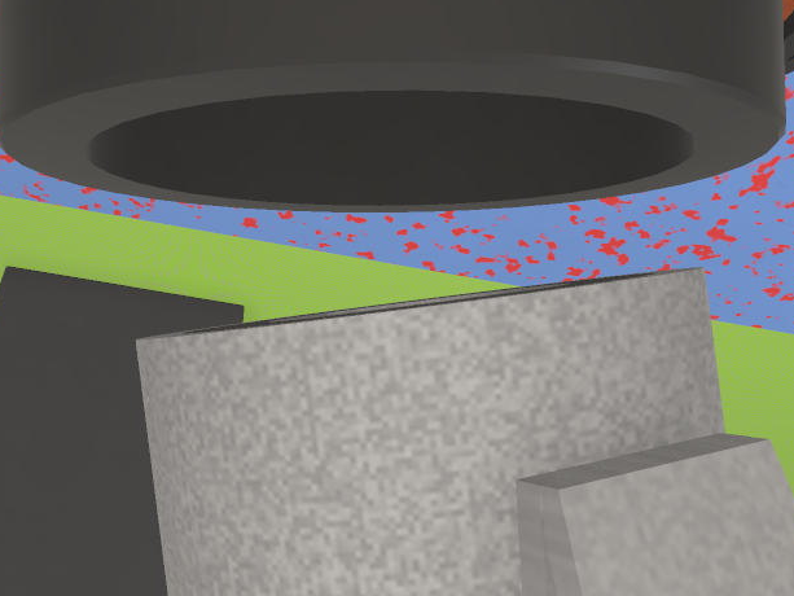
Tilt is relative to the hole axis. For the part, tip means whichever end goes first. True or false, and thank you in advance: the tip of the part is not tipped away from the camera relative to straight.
True

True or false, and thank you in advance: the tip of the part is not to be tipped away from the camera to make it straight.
False

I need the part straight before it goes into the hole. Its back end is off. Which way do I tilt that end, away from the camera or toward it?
Toward the camera.

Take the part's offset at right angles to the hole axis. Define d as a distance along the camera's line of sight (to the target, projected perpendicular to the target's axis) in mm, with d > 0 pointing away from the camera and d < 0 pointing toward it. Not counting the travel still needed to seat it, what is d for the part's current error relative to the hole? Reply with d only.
3.2

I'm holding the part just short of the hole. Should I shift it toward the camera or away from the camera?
I should shift it toward the camera.

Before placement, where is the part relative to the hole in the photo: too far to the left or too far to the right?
It's too far to the right.

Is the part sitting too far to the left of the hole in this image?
No

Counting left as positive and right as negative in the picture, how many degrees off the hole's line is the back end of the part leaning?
-7°

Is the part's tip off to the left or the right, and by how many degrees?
The left, 7°
